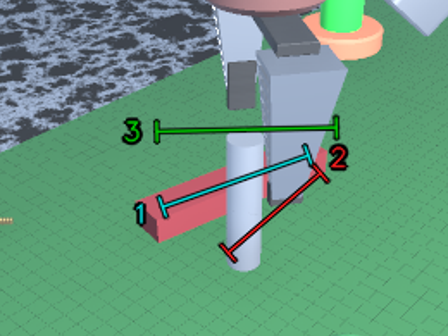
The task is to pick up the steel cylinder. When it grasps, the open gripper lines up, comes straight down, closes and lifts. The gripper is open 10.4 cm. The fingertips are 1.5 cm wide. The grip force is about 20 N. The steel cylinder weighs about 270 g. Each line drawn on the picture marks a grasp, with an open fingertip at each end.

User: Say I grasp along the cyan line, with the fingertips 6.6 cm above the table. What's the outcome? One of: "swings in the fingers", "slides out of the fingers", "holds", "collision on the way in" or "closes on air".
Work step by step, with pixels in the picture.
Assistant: Open fingertips: [162, 206] and [308, 155]
Way in: clear.
The fingers overlap it by 2.6 cm from their tips.
Width at the pads: 2.2 cm
Once gripped, the pads press on it head-on.
Weight: about 270 g
Center of mass: [244, 203], 0.3 cm horizontally from the middle of where it's gripped
The pads can hold that.
Answer: holds
